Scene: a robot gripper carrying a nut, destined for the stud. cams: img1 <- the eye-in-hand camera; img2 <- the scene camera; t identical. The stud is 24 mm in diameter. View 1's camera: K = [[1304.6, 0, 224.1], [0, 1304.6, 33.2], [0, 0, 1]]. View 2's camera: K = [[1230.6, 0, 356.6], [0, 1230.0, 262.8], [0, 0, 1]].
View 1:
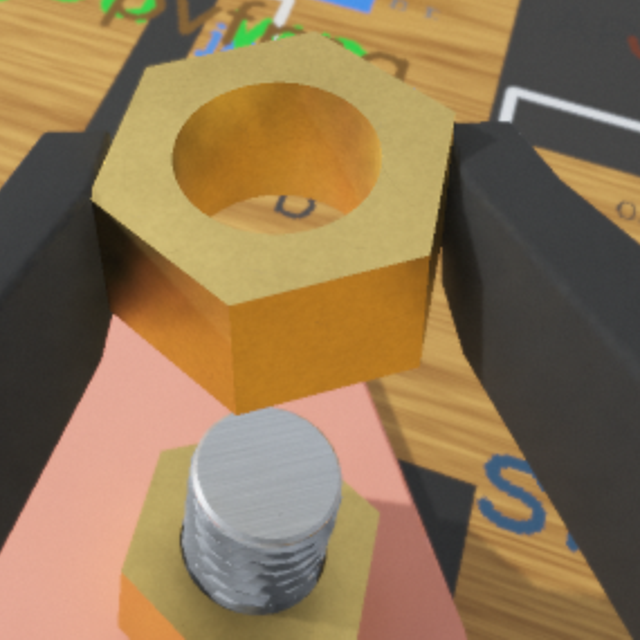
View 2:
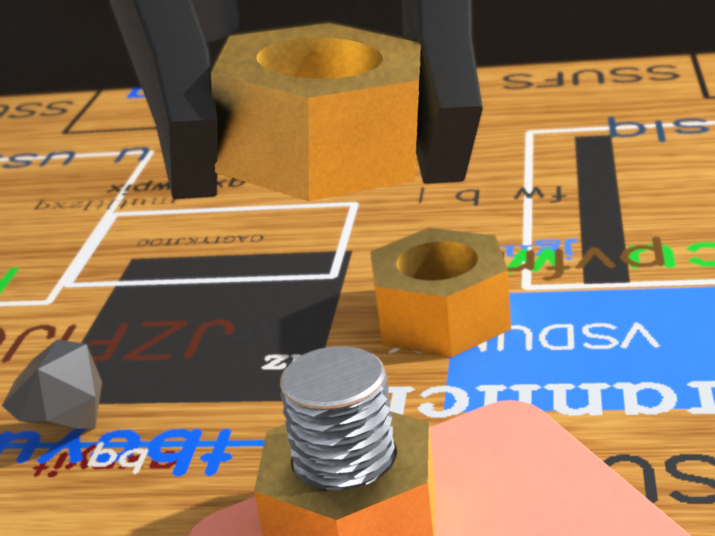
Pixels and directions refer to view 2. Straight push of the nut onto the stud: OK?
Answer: Not yet. Swing the nut's top 7.3° left, pivoting on its lower end. Move the nut 3.7 mm left and 1.3 mm towards the camera. Then guide it straight on.
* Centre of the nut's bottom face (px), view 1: [279, 266]
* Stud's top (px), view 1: [267, 470]
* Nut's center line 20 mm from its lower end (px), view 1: [276, 156]
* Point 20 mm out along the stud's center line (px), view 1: [282, 397]
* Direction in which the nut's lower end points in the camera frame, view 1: [0.04, 0.76, 0.65]
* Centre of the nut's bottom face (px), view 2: [319, 155]
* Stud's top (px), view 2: [331, 373]
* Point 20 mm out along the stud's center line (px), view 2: [320, 294]
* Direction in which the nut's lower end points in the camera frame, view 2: [-0.02, 0.88, 0.47]
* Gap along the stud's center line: 50.9 mm
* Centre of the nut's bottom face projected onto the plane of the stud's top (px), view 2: [348, 367]
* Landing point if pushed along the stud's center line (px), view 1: [242, 474]
